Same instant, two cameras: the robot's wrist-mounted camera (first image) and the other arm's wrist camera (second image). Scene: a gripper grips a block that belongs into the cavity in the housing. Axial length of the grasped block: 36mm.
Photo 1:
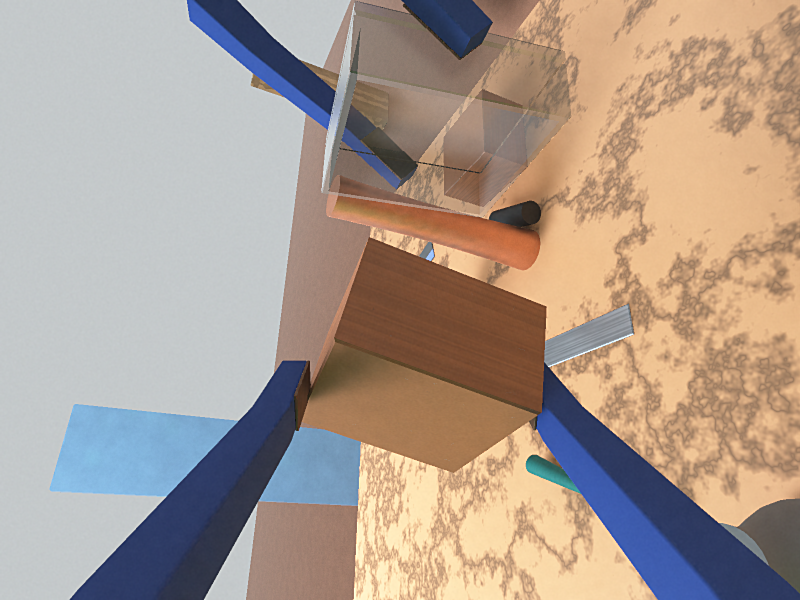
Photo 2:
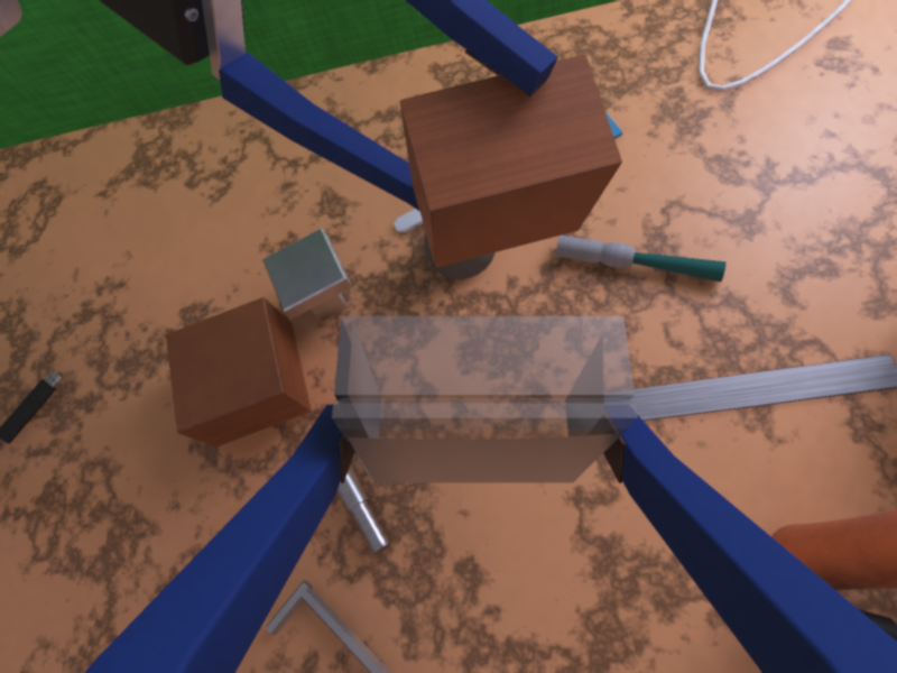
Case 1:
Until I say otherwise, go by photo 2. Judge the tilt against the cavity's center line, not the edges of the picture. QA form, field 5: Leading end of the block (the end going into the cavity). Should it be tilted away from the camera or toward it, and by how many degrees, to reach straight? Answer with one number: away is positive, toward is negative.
-17°
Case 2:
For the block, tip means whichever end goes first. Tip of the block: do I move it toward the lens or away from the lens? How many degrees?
Toward the lens, 17°
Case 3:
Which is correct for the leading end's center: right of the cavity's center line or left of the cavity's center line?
right
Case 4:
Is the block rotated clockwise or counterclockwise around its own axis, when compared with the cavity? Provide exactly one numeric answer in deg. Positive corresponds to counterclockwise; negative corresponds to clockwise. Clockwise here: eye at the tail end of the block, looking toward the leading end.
-2
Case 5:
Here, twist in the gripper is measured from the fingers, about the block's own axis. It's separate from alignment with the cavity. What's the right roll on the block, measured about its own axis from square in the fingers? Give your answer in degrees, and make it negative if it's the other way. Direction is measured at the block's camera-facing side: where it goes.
-18
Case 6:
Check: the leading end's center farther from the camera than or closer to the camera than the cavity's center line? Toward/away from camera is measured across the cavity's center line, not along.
farther
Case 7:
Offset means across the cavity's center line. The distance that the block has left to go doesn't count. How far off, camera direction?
4.8 mm too far from the camera.
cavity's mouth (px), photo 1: [430, 160]
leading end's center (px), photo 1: [426, 319]
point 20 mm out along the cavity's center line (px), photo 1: [429, 213]
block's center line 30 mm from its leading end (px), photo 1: [408, 400]
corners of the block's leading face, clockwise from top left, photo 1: [371, 237], [543, 305], [467, 380], [330, 330]
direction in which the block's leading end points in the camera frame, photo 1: [0.20, -0.77, 0.61]
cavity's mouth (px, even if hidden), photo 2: [476, 366]
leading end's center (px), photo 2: [516, 223]
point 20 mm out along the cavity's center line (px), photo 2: [475, 303]
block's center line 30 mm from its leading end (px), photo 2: [491, 140]
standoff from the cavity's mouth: 51.3 mm
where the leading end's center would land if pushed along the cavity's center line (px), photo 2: [524, 371]
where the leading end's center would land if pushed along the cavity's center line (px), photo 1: [427, 183]
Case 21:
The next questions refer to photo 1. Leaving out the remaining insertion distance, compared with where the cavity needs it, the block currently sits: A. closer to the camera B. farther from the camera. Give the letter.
B
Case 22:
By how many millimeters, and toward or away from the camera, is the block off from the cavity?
14.5 mm away from the camera.
